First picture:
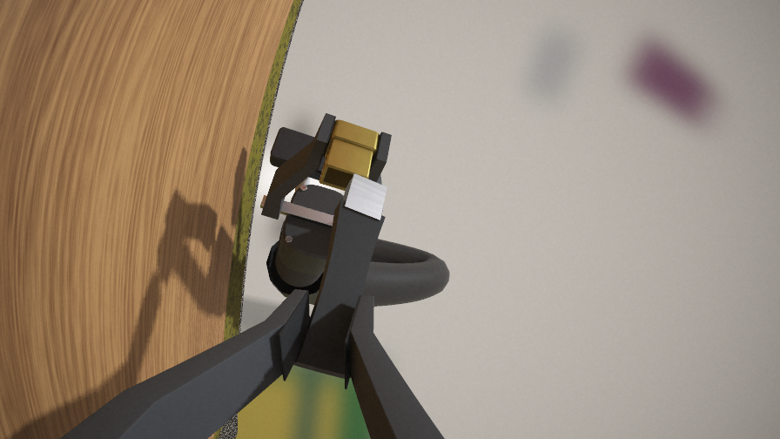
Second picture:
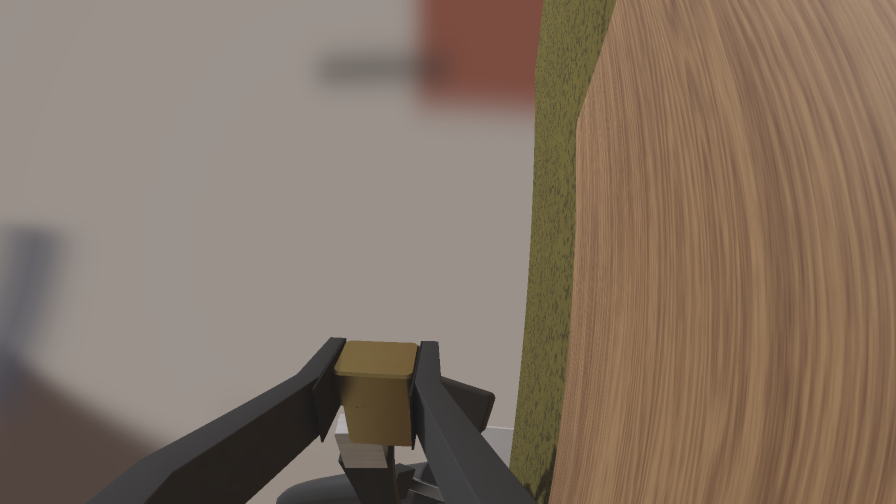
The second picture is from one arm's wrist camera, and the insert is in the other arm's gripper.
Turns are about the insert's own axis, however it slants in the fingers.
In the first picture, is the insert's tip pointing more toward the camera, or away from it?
Away

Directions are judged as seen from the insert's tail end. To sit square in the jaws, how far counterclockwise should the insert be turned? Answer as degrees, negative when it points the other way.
25

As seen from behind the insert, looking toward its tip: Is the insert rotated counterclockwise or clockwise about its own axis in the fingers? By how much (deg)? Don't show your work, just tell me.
Clockwise, 25°

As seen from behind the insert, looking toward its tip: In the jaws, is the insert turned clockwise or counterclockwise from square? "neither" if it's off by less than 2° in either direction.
Clockwise
